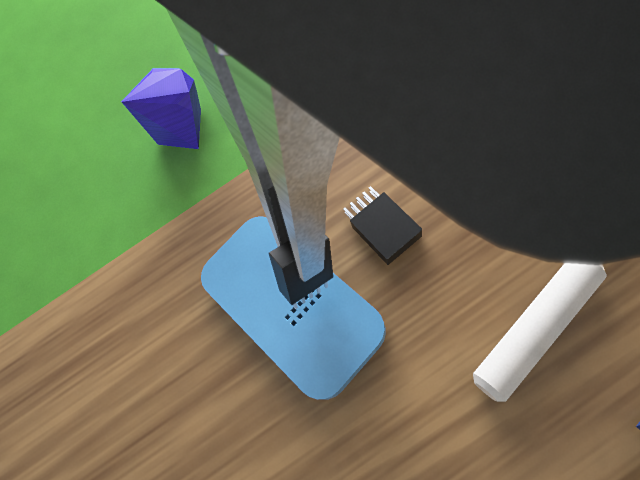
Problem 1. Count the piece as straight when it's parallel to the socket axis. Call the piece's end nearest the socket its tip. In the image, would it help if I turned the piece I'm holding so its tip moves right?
Yes
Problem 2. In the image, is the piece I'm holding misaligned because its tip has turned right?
No
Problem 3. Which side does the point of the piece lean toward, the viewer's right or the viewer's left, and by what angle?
The viewer's left, 6.1°
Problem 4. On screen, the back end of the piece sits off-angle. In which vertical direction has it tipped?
Up
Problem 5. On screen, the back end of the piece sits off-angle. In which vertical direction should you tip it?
Down
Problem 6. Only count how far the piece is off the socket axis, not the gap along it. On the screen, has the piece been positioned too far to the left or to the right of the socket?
It has been positioned too far to the right.
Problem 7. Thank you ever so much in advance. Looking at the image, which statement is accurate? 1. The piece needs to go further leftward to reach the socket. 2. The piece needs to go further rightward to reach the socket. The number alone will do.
1
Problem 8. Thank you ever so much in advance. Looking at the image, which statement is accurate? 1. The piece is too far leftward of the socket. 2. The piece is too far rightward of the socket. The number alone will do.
2
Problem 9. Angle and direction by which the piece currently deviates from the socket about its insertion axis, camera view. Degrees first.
7.3° clockwise
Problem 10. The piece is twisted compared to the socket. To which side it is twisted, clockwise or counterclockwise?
Clockwise
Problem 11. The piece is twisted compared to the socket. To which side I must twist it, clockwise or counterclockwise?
Counterclockwise
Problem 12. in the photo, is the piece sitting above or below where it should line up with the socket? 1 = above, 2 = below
1
